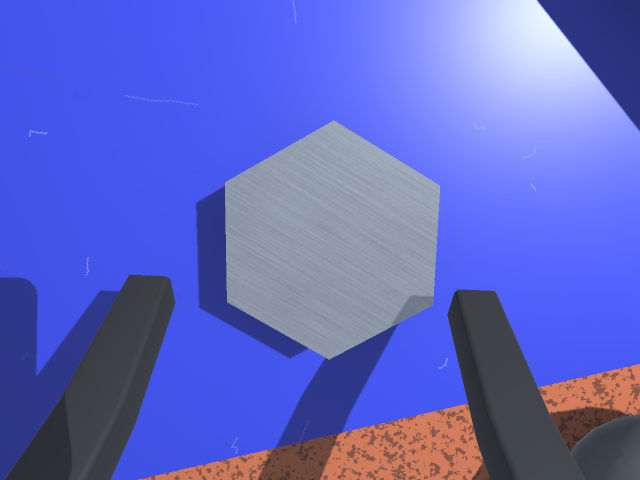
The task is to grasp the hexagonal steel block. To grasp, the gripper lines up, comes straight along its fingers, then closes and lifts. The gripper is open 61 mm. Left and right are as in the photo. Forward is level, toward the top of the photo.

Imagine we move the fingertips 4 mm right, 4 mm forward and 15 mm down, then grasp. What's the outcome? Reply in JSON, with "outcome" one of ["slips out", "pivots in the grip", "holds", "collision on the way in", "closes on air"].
{"outcome": "holds"}

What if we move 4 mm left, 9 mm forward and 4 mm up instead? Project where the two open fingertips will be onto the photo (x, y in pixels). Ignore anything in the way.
(144, 254) and (437, 267)
